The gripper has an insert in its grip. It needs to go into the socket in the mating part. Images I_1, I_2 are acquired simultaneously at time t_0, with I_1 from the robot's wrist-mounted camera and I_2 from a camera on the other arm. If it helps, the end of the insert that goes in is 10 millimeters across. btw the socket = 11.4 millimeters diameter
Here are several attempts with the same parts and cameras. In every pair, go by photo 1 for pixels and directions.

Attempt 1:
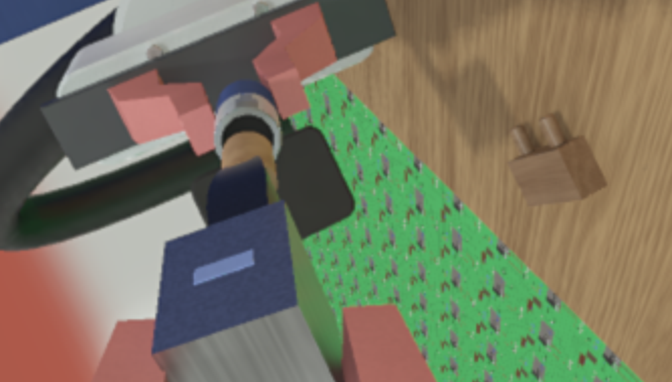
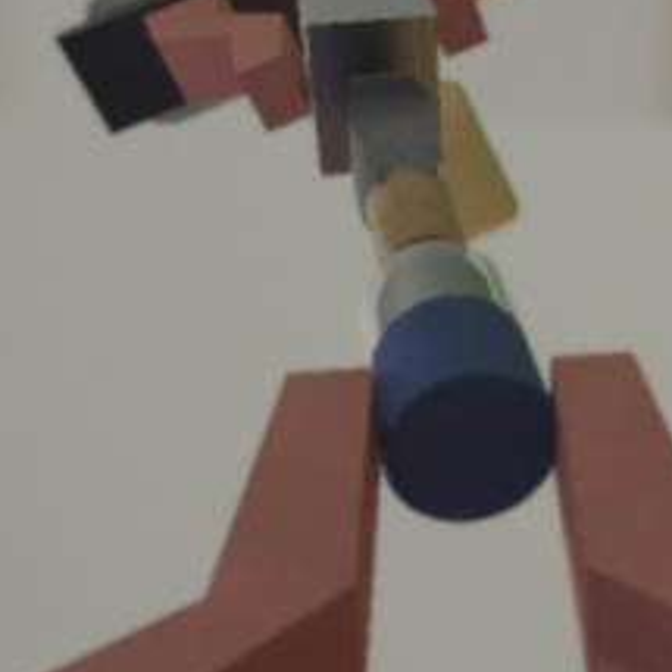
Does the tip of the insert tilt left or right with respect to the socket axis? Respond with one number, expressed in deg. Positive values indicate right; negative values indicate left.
-1
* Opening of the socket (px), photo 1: [247, 140]
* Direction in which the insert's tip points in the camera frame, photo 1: [-0.10, -0.54, 0.83]
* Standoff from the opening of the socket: 12 mm

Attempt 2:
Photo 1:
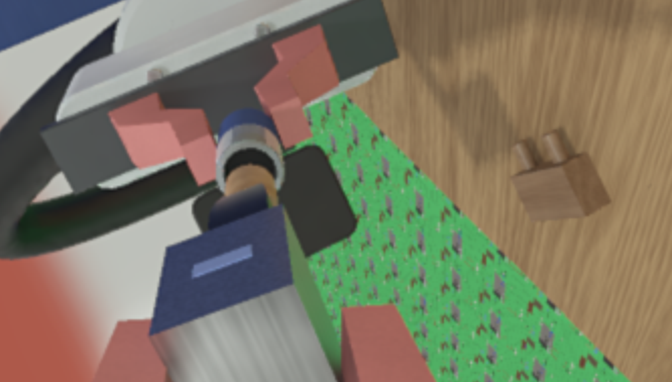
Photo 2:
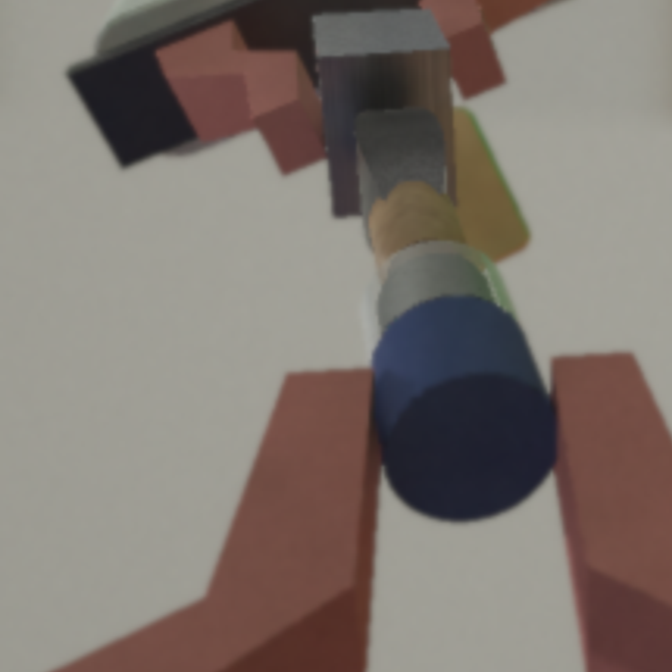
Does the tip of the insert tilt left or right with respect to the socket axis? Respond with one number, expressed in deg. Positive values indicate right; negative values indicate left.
0
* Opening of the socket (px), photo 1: [250, 173]
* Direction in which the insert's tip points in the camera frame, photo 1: [-0.09, -0.42, 0.90]
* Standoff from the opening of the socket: 6 mm

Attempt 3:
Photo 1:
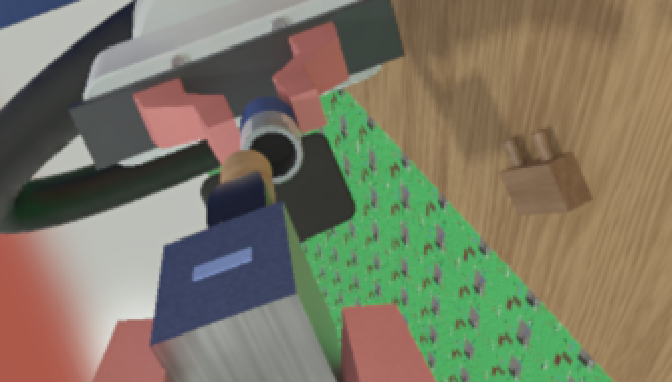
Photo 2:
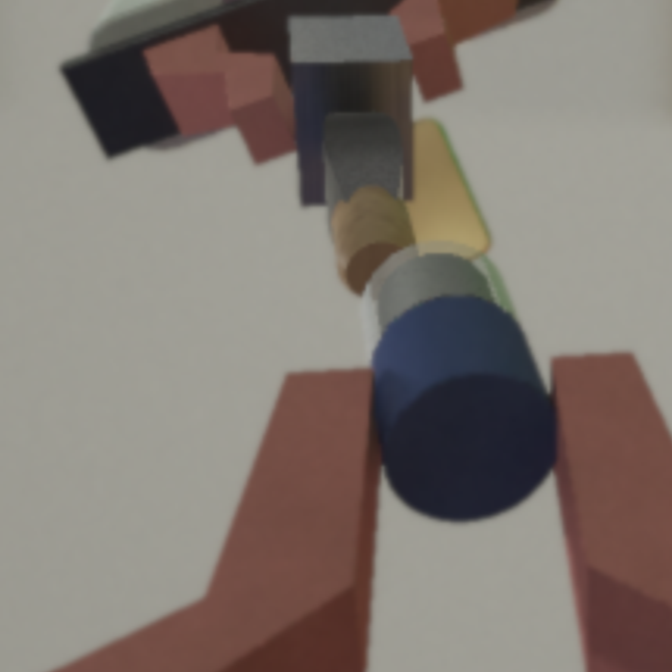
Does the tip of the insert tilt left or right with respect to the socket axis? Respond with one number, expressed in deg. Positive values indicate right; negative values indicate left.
0
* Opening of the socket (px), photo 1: [272, 155]
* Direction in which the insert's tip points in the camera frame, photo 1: [-0.11, -0.48, 0.87]
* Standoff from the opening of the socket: 23 mm
